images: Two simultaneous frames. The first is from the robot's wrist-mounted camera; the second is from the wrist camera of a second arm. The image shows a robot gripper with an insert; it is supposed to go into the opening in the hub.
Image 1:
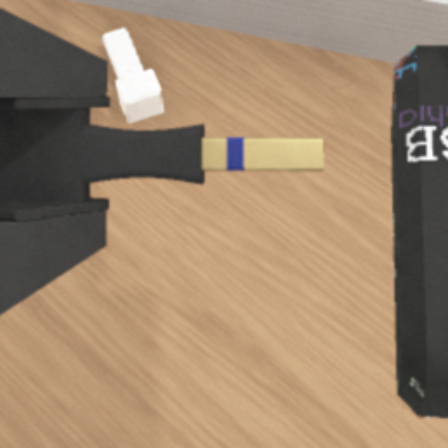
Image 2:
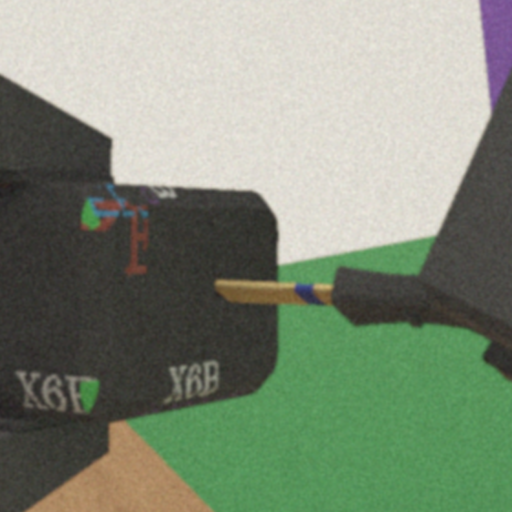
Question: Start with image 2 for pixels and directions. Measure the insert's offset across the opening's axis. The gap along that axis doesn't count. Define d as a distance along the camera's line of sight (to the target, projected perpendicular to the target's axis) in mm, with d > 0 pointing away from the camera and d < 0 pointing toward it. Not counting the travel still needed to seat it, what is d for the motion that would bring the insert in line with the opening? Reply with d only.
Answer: 11.6

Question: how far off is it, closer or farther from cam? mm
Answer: closer, 11.6 mm

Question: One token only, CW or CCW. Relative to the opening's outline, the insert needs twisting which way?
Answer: CCW

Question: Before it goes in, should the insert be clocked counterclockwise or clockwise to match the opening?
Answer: counterclockwise

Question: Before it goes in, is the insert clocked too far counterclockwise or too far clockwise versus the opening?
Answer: clockwise
